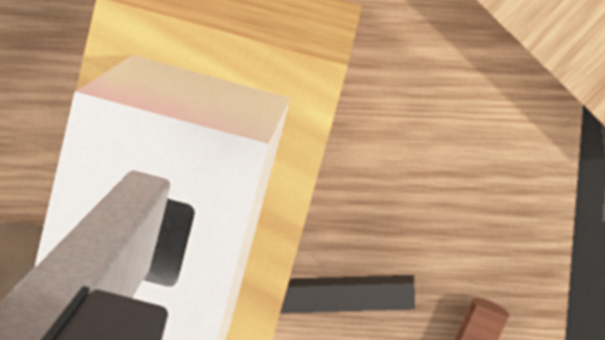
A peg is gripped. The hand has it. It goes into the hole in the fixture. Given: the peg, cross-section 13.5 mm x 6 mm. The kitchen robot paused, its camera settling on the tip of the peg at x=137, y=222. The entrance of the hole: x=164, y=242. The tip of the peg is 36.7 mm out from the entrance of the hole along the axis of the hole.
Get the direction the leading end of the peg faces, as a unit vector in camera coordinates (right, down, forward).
[-0.07, -0.14, 0.99]
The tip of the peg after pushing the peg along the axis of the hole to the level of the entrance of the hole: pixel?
x=184, y=160
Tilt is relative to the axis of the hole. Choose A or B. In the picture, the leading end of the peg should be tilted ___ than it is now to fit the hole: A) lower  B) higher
B
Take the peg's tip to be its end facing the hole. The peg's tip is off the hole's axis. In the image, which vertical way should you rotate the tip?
Up
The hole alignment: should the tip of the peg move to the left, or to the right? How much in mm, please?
left, 3.8 mm
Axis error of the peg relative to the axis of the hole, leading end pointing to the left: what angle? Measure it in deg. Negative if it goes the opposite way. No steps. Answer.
3
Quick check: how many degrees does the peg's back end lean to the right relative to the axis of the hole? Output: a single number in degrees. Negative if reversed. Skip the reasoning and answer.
3
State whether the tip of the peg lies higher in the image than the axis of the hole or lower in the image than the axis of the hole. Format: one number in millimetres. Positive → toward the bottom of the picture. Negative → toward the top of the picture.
-13.8
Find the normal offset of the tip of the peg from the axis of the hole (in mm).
14.3 mm
